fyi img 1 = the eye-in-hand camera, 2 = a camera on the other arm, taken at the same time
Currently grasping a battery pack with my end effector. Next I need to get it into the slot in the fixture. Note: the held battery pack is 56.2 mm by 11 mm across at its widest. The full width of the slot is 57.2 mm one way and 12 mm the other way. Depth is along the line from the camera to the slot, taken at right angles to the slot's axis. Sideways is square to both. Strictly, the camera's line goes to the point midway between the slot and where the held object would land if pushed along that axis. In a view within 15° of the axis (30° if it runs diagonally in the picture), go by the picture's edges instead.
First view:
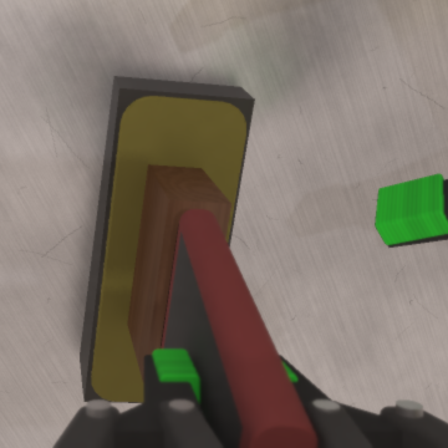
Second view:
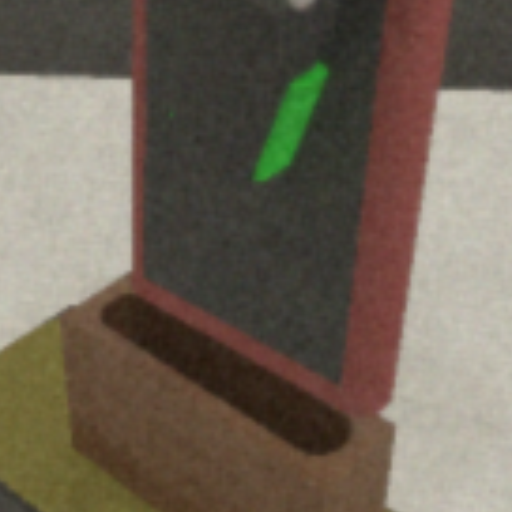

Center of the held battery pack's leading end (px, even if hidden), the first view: (186, 293)
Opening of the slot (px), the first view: (185, 296)
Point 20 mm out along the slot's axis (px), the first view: (201, 330)
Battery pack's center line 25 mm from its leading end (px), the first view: (199, 340)
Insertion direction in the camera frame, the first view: [-0.09, -0.27, 0.96]
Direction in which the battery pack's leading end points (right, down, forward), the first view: [0.00, -0.30, 0.96]
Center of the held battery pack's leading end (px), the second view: (255, 338)
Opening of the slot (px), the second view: (219, 368)
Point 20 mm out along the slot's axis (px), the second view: (220, 283)
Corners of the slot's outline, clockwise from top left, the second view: (89, 315), (133, 286), (364, 425), (321, 465)
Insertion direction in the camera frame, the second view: [-0.03, 0.82, 0.58]
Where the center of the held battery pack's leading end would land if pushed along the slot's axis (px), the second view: (253, 375)
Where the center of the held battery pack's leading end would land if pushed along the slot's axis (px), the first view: (180, 279)
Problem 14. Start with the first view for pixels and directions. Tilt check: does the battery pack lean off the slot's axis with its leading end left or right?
Right
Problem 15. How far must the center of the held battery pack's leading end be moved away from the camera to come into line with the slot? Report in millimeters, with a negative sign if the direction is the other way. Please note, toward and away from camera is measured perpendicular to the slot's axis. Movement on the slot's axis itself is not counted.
6.6
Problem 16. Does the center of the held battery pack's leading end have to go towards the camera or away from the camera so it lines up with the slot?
Away
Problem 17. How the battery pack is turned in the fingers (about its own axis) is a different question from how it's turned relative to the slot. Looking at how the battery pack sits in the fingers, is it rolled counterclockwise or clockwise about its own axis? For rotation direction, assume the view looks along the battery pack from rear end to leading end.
Clockwise
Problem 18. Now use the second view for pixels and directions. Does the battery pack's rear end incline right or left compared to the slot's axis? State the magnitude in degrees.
2° right
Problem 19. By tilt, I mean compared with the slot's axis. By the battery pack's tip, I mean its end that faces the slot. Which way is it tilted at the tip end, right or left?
left
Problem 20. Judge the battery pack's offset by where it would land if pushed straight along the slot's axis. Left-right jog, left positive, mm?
6.3 mm
